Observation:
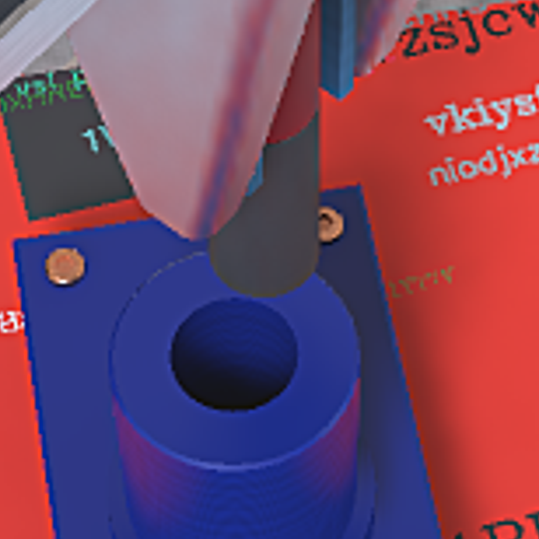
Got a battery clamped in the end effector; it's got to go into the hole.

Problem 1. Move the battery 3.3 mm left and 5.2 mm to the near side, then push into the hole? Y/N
Yes. It's already straight, so go ahead.
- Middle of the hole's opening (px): (234, 354)
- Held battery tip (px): (264, 251)
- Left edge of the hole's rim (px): (170, 357)
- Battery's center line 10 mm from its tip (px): (262, 195)
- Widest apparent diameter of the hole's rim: 128 px
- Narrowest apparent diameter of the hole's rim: 113 px
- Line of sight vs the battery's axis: 30 deg
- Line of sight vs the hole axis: 28 deg
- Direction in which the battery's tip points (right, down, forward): [-0.01, 0.56, 0.83]
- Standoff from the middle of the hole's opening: 10.4 mm
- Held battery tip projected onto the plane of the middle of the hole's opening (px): (265, 305)
